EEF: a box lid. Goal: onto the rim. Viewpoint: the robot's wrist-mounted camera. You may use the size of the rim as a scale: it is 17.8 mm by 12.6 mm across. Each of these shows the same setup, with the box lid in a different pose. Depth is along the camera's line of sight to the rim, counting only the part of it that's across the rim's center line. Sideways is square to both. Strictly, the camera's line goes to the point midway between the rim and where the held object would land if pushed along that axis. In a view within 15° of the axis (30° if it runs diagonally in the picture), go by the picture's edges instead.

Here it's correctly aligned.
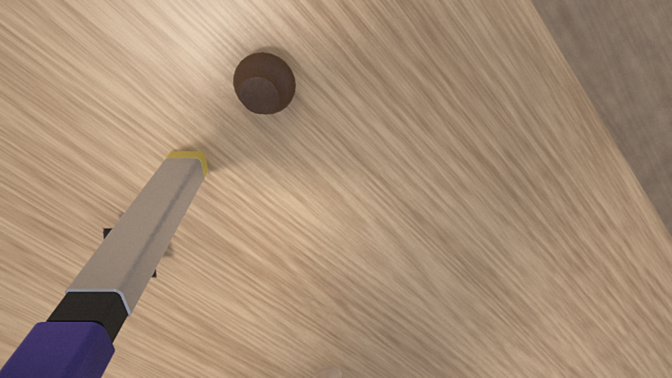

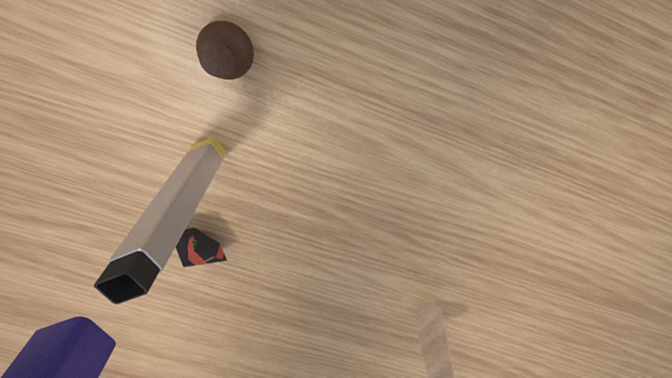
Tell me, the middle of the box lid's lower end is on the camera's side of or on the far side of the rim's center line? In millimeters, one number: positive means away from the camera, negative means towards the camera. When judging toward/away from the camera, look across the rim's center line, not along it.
-8.6

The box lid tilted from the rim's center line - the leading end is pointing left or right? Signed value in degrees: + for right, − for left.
-1

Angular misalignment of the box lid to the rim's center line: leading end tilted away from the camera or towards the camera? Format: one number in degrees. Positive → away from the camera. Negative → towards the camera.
2

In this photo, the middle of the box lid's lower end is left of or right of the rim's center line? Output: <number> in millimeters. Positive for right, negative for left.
-3.4

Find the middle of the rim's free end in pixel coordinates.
(120, 288)

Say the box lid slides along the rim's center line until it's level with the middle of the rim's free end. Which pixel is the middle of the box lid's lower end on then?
(120, 272)

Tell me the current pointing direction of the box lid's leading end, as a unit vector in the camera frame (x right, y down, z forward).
[0.00, -0.54, 0.84]

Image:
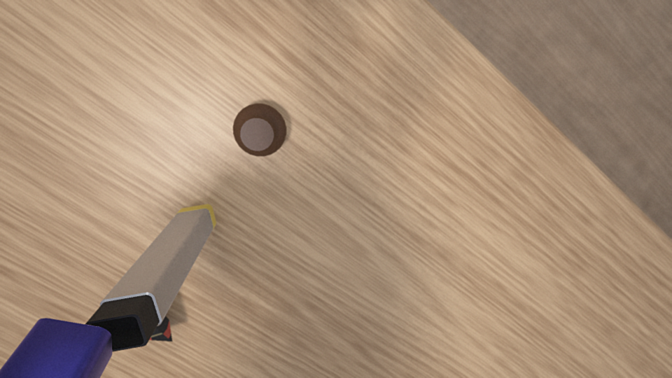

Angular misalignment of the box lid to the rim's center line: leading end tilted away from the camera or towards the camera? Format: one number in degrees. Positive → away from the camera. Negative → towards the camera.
-16

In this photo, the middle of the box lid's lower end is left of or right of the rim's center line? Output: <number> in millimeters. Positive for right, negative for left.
-9.1

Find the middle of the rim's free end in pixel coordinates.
(116, 334)

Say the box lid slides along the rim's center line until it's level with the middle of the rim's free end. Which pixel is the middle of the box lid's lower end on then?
(86, 325)

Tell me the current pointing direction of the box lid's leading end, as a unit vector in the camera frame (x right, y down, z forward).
[0.00, -0.54, 0.84]

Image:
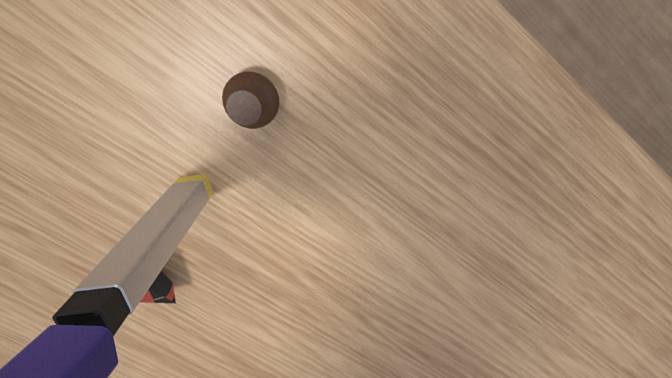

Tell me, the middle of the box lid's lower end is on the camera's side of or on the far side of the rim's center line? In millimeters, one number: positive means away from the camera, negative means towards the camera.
-4.3

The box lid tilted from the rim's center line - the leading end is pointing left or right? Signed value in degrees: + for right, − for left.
6

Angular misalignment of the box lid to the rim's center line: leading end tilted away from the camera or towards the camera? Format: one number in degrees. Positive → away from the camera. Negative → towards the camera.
5

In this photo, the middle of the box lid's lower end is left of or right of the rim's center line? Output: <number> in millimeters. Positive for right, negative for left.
3.7

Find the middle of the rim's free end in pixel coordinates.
(83, 326)

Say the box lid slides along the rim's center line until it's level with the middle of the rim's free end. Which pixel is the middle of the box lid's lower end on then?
(99, 325)

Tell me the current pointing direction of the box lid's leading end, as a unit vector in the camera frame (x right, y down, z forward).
[0.04, -0.31, 0.95]

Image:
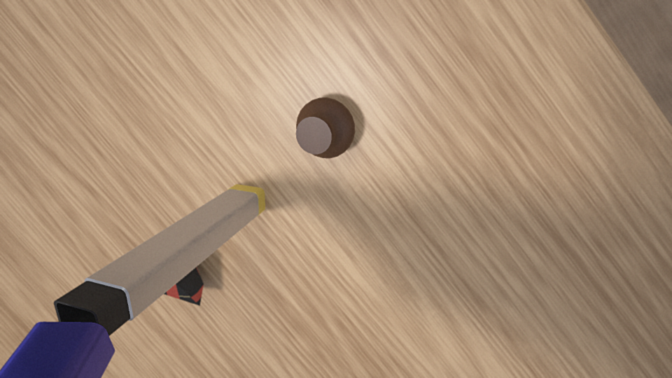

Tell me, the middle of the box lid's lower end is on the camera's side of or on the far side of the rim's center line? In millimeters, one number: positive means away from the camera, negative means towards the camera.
-1.6

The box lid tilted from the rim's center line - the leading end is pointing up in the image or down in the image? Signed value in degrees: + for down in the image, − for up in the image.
-20

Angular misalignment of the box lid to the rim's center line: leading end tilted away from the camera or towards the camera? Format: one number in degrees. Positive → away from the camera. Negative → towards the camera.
6

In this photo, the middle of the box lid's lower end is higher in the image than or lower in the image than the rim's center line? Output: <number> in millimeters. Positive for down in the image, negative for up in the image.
3.9

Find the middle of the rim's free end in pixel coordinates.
(78, 321)

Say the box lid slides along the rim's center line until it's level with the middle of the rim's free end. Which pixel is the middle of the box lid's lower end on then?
(88, 329)

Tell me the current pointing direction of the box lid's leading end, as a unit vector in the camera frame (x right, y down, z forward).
[0.00, -0.54, 0.84]

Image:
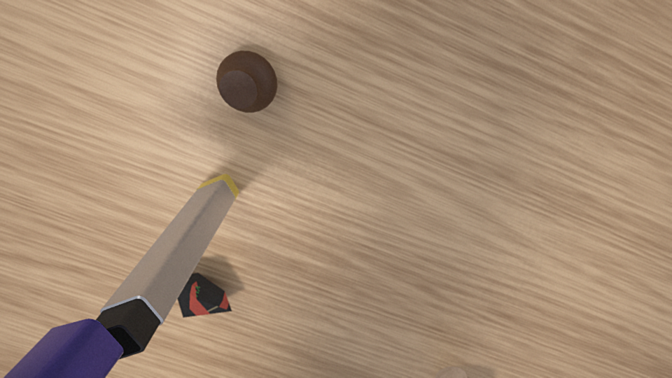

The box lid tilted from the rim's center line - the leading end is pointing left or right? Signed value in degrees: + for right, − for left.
3

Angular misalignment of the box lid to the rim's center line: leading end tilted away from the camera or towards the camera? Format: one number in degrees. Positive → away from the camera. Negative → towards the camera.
-5

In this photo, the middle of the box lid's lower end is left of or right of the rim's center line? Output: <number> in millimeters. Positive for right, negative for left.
-6.9

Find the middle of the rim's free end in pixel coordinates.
(112, 344)

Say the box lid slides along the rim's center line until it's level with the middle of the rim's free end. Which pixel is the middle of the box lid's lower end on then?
(91, 335)

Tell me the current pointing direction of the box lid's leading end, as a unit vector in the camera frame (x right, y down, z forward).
[0.14, -0.48, 0.87]

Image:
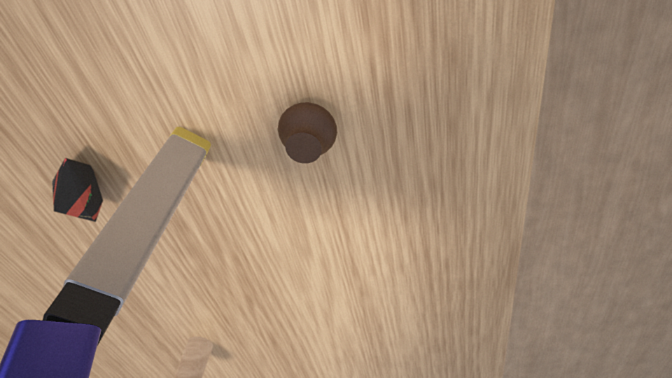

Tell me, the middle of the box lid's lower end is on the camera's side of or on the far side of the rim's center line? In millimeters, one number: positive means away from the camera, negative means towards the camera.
-3.9

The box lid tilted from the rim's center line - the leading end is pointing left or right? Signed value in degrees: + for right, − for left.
-14

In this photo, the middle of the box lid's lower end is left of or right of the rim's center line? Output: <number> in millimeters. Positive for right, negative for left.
-2.6

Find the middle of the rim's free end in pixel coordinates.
(71, 330)

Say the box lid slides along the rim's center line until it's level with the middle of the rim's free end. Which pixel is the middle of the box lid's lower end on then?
(66, 322)

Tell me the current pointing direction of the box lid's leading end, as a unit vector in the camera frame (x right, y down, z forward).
[-0.16, -0.71, 0.68]

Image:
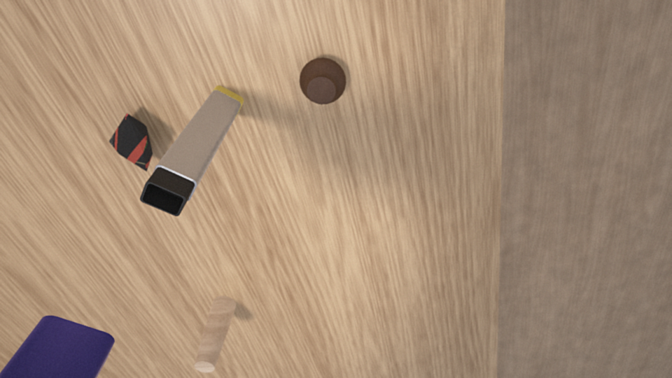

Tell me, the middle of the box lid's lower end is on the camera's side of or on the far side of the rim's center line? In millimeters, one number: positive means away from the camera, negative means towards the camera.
7.4

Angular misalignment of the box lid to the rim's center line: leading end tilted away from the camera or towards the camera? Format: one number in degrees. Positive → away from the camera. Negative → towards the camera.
3

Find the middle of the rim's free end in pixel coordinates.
(162, 199)

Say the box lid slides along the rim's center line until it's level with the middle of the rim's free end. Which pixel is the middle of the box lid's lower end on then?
(157, 210)

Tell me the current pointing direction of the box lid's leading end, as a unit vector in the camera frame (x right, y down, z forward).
[0.00, -0.54, 0.84]
